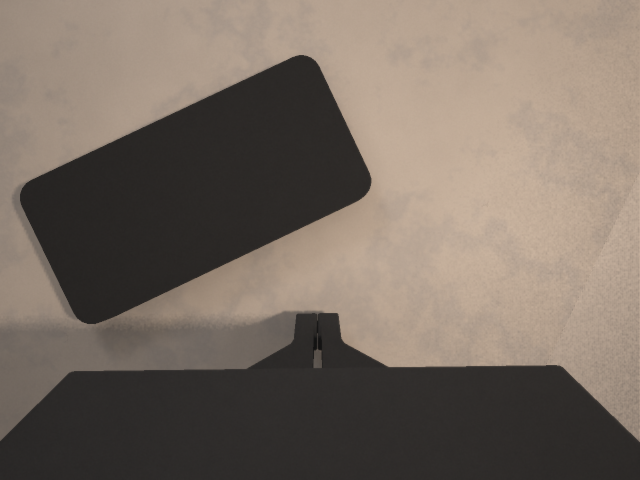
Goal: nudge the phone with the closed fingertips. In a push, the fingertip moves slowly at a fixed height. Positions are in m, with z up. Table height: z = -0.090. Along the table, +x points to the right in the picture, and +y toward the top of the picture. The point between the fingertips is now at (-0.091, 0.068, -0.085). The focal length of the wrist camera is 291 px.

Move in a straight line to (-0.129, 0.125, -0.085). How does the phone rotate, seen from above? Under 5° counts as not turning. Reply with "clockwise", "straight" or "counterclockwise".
counterclockwise
